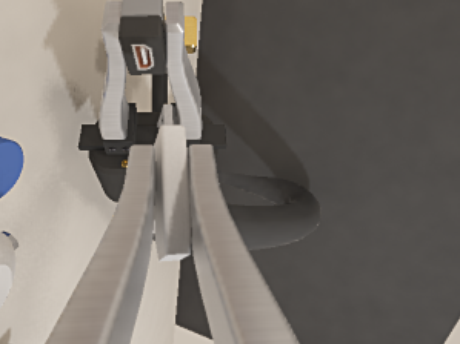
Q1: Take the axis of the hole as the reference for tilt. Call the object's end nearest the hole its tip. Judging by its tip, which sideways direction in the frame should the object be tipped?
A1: Right
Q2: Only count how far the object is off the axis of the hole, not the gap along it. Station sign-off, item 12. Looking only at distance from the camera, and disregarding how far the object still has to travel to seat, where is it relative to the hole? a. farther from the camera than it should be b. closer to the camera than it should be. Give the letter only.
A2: b
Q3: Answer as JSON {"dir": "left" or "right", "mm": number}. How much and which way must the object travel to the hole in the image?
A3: {"dir": "left", "mm": 9.1}
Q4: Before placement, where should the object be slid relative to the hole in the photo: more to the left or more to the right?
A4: It should be slid more to the left.
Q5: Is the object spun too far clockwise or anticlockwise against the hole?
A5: clockwise
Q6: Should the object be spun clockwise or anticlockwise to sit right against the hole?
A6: anticlockwise
